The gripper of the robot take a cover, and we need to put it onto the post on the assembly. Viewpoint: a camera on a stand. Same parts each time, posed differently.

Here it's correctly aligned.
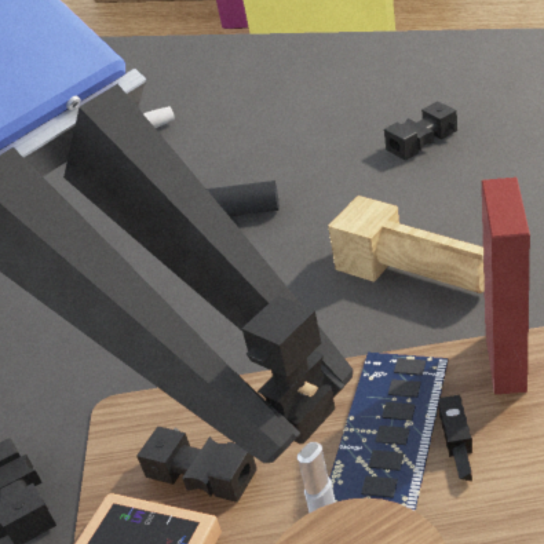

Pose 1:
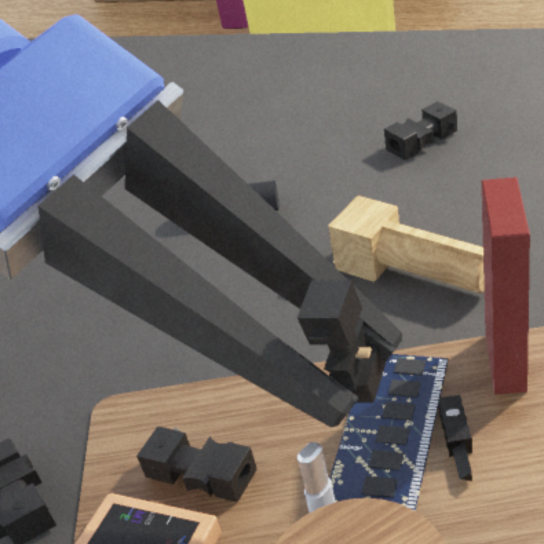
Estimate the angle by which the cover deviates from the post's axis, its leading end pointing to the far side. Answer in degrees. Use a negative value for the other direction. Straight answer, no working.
2
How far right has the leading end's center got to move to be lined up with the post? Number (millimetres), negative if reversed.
-22.4
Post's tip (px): [309, 450]

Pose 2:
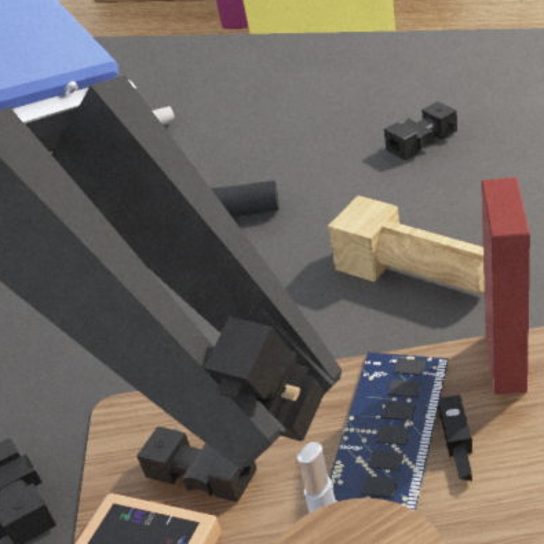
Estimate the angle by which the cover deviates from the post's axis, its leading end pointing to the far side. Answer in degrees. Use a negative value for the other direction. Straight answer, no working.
14
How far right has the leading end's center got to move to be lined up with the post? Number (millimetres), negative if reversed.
1.7
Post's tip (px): [309, 450]

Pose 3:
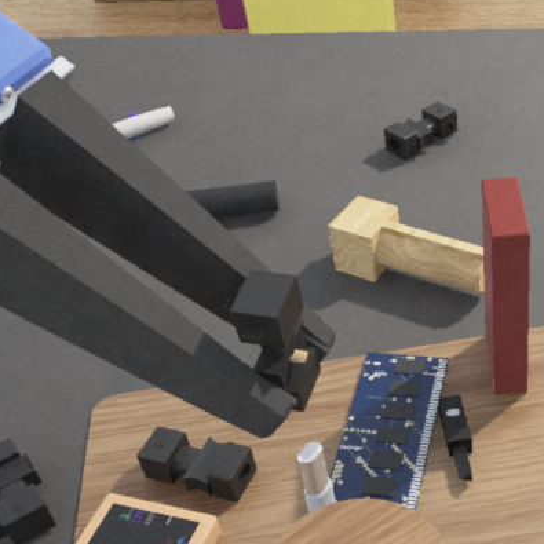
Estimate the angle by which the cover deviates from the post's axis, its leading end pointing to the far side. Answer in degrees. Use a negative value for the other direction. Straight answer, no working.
5
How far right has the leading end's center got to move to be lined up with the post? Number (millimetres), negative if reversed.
1.0
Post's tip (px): [309, 450]
